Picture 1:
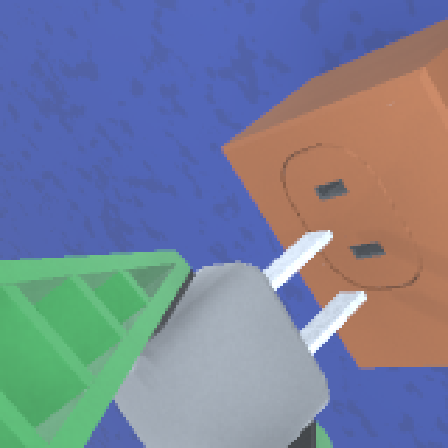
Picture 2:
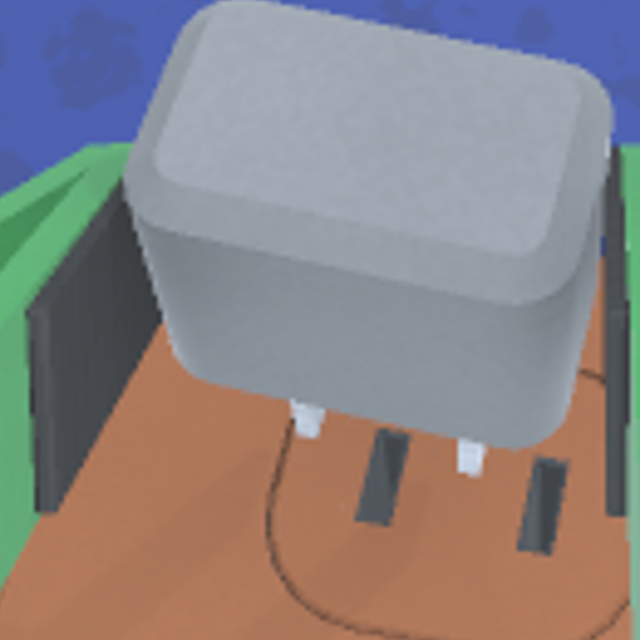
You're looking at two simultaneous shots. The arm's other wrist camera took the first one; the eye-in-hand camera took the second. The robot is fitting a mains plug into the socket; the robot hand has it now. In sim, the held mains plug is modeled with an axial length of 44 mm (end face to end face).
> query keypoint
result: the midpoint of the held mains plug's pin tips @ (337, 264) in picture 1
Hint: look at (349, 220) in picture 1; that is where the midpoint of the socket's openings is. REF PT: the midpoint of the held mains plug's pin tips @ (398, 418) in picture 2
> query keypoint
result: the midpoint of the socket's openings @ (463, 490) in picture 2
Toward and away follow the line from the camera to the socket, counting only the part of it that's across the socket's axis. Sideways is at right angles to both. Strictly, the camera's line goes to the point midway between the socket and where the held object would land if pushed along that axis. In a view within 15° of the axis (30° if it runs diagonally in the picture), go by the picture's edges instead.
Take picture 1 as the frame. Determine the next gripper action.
Roll the mains plug 2 deg counterclockwise, as seen from its rear end. Shift the mains plug 4.1 mm up in the image and 4.7 mm toward the camera. Then guide it straight in.

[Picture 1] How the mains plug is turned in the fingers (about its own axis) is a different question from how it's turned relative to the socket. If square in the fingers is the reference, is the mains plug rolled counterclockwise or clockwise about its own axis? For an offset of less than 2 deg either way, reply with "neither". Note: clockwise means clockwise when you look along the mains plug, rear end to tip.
Clockwise
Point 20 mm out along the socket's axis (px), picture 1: (278, 289)
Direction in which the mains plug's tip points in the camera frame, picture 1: [0.61, -0.53, 0.59]
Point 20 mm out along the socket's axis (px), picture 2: (453, 384)
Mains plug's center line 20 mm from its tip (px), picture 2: (387, 304)
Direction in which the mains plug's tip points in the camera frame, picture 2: [-0.03, 0.61, 0.79]
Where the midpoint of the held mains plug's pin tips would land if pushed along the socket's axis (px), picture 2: (402, 443)
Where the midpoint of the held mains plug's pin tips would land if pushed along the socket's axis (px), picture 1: (353, 248)

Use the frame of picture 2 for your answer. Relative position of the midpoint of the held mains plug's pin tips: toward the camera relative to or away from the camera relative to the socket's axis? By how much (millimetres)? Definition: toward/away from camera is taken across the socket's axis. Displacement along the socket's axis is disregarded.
4.5 mm away

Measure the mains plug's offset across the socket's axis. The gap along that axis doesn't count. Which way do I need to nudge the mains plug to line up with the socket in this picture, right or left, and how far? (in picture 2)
Right, 4.2 mm

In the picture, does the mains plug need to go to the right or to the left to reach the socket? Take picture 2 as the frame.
It needs to go to the right.
